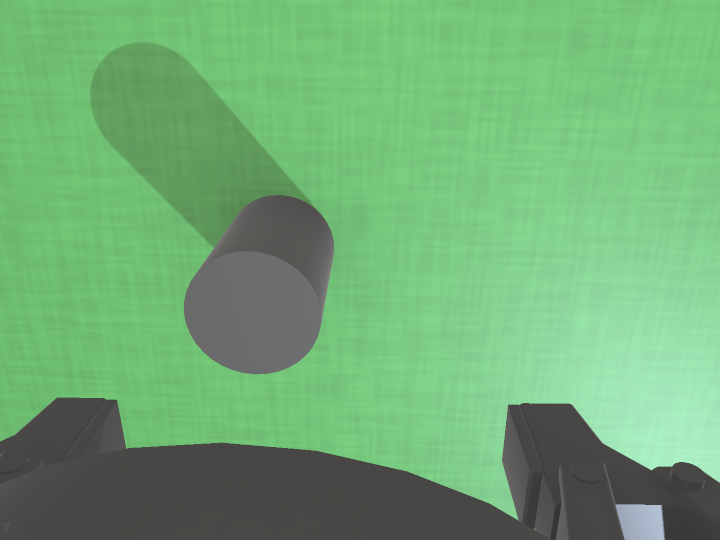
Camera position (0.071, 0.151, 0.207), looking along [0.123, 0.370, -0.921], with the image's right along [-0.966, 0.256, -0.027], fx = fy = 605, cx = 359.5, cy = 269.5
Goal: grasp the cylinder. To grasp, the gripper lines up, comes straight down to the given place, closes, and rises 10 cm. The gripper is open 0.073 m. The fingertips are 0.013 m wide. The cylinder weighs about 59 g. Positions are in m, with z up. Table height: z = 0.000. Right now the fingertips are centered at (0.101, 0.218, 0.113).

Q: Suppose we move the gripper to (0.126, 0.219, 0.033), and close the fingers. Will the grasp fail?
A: No.
